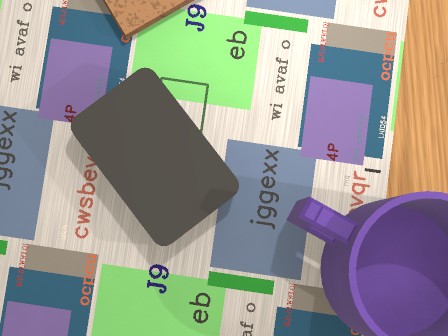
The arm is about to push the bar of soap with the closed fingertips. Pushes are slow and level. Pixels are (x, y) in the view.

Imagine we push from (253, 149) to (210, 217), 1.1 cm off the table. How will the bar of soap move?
It slides, and turns clockwise by about 30° (seen from above).
